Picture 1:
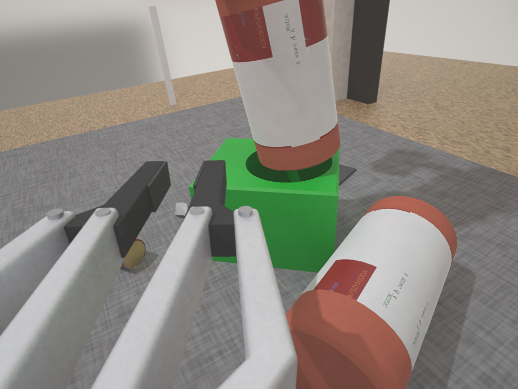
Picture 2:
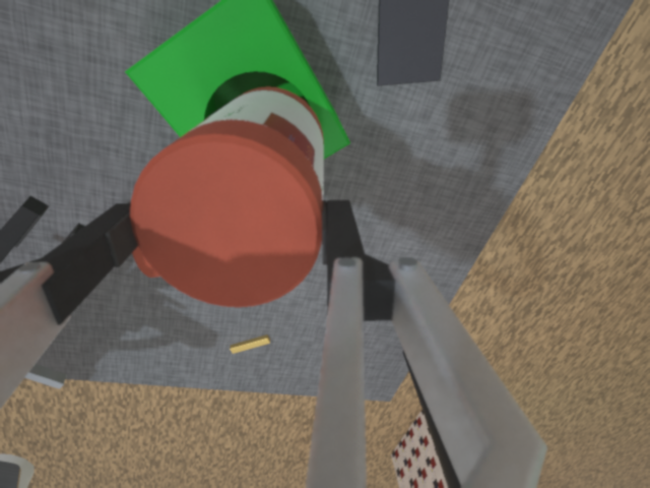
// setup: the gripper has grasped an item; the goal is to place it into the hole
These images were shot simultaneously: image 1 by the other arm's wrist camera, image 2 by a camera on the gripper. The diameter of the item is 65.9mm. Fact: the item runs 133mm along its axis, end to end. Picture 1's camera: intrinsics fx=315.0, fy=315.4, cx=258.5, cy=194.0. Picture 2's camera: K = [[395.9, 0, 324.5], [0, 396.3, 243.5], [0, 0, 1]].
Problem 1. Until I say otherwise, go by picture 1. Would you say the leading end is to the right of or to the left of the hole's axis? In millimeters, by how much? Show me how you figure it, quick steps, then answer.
Leading end at [298, 151], hole at [288, 160]
Gap along the axis ≈ 7.3 mm
Pushed straight in, it lands at [298, 159]
Its miss has a component of 10.5 px to the right
Scale that way ≈ 1.22 px/mm
Offset = 10.5 / 1.22 = 8.6 mm
So: right, 8.6 mm

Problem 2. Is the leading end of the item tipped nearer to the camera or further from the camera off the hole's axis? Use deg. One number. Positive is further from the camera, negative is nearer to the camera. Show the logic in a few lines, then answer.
If it were straight, the item would be seen about 65° from end-on
It's seen about 64° from end-on
Its tail end leans 65 - 64 = 1° nearer to the camera, so its leading end points further from the camera
So: 1

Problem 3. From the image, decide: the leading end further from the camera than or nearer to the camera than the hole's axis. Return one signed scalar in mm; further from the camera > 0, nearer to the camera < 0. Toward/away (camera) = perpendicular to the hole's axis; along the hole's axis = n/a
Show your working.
Picture 1: leading end at [298, 151], hole at [288, 160]
Picture 2: leading end at [272, 141], hole at [260, 129]
Let g be the gap along the axis, d the offset away from picture 1's camera, and s the offset to the right in picture 1
s ≈ 8.6 mm
In picture 1 it looks 7.4 mm out along the axis: 0.89 g + 0.45 d - 0.01 s = 7.4
In picture 2 it looks 6.7 mm out along the axis: 0.32 g - 0.67 d + 0.67 s = 6.7
Solving: g = 7.3 mm, d = 2.1 mm
So: 2.1

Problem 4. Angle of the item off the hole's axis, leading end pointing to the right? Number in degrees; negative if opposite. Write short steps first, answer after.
Leading end at [298, 151]
50 mm back along its center line: [286, 90]
If it were straight, that would be at [298, 88]
The difference has a component of 12.0 px to the left
At about 1.39 px/mm, that's 12.0 / 1.39 = 8.6 mm
Its tail end leans asin(8.6 / 50) = 10° that way, so its leading end points to the right
So: 10

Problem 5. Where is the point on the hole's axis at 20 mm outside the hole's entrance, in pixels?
[287, 137]

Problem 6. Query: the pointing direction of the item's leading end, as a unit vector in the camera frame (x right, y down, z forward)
[0.24, 0.82, 0.52]

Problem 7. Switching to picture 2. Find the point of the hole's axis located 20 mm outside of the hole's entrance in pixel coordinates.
[260, 141]

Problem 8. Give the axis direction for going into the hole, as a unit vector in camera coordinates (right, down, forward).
[-0.12, -0.57, 0.81]

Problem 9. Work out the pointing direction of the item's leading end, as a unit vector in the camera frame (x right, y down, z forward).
[0.00, -0.46, 0.89]

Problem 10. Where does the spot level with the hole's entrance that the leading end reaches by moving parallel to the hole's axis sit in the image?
[272, 137]

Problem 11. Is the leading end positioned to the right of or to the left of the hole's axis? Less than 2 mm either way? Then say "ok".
right

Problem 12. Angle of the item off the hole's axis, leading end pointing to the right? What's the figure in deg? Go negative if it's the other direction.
7

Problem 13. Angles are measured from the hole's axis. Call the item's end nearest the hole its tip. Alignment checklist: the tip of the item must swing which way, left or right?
left
